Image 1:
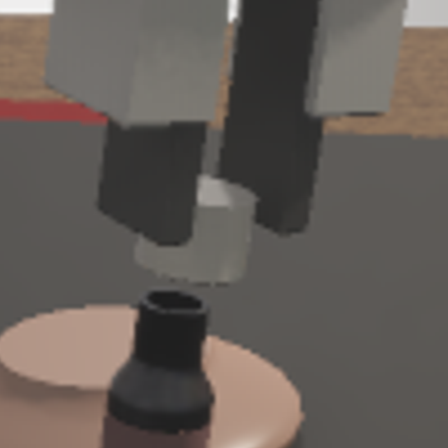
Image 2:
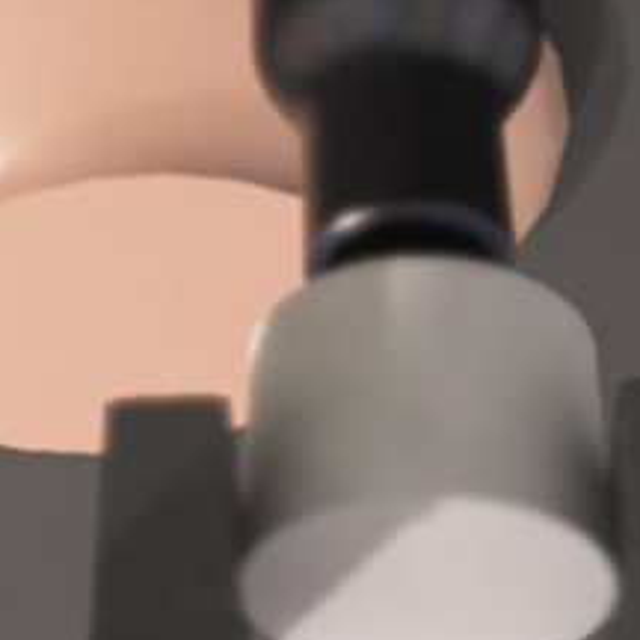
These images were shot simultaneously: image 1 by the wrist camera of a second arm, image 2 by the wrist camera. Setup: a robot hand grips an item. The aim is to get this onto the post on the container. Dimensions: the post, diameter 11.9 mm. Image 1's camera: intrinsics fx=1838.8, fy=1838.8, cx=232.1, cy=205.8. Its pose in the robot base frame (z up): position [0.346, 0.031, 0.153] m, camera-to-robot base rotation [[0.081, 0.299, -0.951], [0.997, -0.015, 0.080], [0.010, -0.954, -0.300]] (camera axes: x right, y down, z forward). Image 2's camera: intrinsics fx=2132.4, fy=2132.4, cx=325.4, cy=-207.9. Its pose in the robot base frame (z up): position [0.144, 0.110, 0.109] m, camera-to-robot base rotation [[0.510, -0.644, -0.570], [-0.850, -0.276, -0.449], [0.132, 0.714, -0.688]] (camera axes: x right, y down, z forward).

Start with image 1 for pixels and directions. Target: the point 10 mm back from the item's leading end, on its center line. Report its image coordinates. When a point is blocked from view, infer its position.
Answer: (199,207)
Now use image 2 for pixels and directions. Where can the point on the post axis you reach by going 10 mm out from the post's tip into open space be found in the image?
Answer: (420,434)
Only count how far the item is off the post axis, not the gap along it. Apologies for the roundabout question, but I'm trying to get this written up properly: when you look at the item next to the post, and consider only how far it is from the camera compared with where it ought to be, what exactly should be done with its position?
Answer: Move it farther from the camera
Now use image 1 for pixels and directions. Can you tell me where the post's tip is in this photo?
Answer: (174,301)
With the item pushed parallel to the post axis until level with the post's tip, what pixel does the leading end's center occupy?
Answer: (183,307)
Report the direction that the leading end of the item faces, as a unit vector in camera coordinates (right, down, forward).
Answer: [-0.16, 0.95, 0.26]
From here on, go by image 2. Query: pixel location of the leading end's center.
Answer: (421,354)
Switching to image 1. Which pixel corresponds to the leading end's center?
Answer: (189,266)
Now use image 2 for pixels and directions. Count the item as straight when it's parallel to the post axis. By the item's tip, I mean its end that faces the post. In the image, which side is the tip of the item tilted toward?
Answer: Right
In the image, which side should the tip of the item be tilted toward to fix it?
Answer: Left
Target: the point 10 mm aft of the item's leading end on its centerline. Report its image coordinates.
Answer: (425,534)
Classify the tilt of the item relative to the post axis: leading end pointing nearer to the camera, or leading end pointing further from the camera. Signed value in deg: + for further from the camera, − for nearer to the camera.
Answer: 0
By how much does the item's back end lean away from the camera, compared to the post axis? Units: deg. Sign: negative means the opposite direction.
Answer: 0
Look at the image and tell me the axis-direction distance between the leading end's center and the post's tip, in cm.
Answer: 0.71
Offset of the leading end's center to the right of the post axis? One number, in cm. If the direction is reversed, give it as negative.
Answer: 0.03
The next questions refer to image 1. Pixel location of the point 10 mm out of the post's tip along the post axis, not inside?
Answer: (182,243)
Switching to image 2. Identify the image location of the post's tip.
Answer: (410,272)
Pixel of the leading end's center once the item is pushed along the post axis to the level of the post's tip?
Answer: (414,240)
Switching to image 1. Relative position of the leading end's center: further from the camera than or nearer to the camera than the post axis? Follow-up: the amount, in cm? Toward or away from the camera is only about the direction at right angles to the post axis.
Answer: 0.25 cm nearer
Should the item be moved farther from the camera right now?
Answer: Yes
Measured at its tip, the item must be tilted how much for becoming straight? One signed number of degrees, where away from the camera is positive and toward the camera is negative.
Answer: +2°
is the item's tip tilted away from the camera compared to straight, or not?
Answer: no
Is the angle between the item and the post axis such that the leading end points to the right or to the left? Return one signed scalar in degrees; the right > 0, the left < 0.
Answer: -1
